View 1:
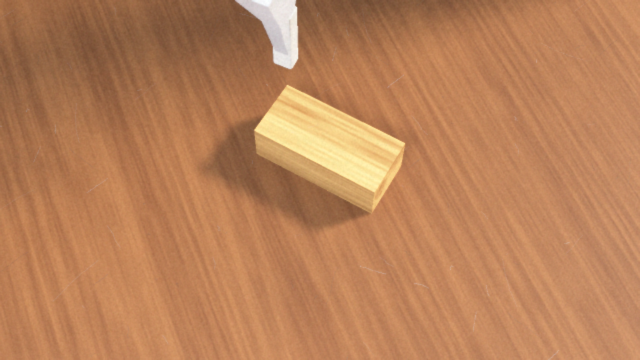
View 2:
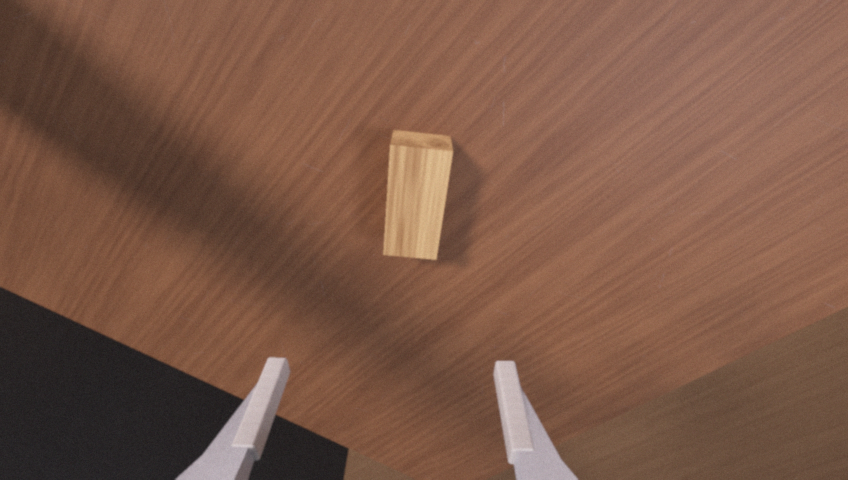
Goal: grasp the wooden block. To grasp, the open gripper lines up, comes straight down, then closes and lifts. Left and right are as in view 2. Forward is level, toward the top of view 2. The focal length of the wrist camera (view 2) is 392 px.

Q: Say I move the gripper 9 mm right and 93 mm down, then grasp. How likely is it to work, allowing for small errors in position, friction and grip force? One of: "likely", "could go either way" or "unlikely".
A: unlikely
